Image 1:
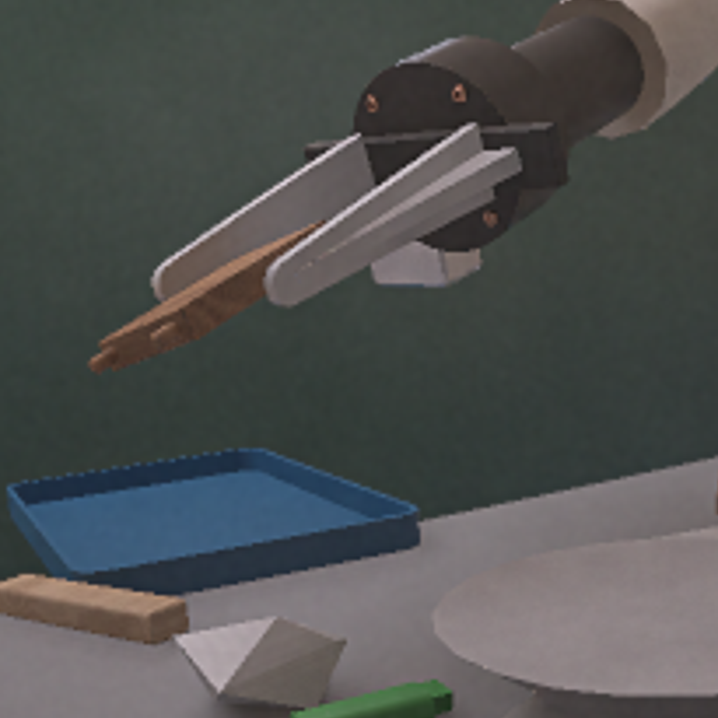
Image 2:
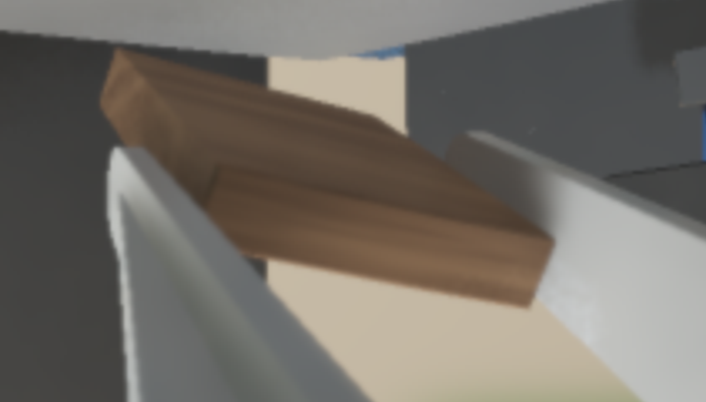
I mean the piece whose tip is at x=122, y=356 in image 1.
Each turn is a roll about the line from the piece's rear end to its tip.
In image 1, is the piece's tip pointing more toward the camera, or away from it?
Toward
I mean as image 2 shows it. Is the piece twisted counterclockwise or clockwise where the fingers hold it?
Clockwise
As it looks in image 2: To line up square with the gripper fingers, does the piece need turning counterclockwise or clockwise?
Counterclockwise
